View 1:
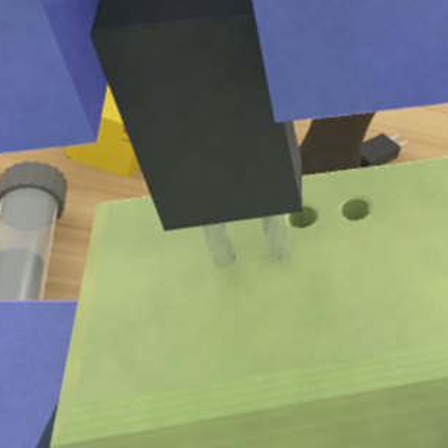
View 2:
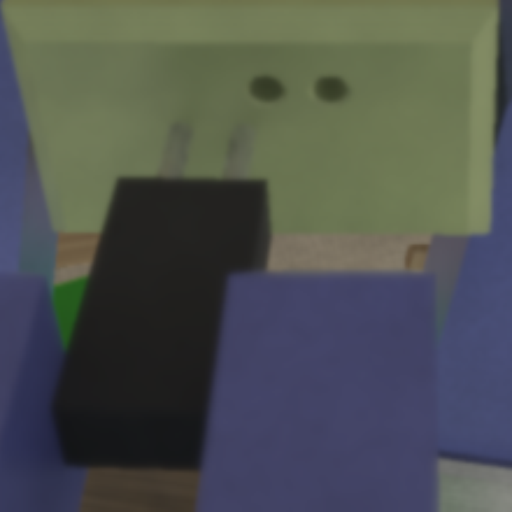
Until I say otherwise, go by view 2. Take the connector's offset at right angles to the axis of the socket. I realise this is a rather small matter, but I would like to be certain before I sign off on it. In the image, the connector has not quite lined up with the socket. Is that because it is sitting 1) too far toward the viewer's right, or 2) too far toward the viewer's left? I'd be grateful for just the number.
2

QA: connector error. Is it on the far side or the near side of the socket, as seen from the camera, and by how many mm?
Far side, 5.5 mm
